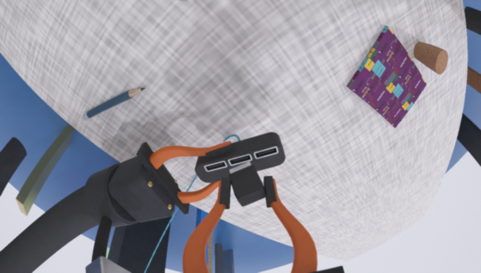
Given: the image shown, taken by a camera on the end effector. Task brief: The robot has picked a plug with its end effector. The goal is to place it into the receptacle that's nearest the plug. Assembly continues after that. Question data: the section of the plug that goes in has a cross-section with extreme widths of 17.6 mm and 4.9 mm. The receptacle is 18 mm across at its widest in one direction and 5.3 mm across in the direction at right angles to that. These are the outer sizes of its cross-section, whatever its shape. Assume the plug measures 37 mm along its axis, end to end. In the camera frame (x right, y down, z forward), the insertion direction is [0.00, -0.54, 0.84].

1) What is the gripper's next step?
Tilt the plug's rear end 12° left and 7° to the far side, pivoting on its tip. Then push it straight in.
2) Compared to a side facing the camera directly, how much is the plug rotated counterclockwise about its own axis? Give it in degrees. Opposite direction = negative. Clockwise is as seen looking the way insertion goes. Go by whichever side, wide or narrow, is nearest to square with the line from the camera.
2
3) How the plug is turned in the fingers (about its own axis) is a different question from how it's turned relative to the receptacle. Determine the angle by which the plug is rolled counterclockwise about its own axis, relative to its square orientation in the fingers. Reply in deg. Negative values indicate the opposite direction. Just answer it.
16
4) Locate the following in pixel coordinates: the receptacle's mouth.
(240,159)
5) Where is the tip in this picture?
(240,167)
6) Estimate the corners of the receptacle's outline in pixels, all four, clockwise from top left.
(229,160), (249,154), (251,159), (231,164)
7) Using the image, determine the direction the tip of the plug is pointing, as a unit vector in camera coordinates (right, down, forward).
[-0.22, -0.42, 0.88]
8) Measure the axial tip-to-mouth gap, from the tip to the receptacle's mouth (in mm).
9.8 mm
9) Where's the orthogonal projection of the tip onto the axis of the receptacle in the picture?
(240,167)
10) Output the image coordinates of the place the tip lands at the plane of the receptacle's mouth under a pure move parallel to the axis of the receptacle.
(240,160)
